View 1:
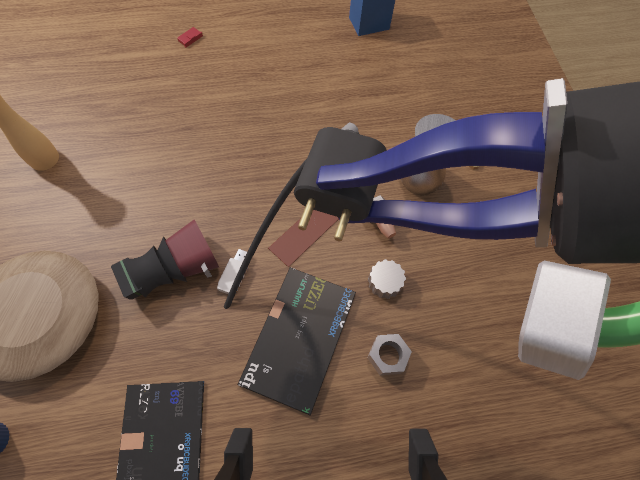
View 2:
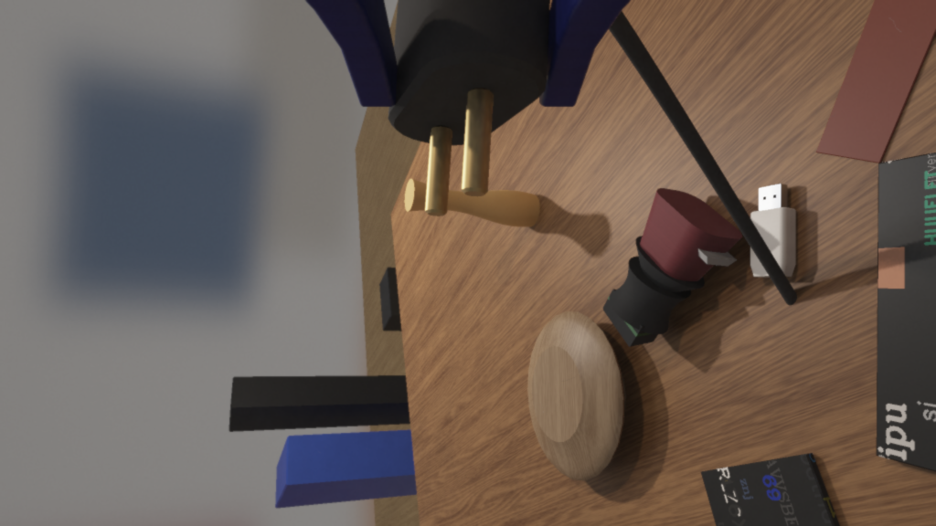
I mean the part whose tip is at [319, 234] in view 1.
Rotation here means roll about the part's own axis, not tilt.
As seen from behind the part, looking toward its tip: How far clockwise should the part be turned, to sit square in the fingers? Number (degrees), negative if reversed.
23
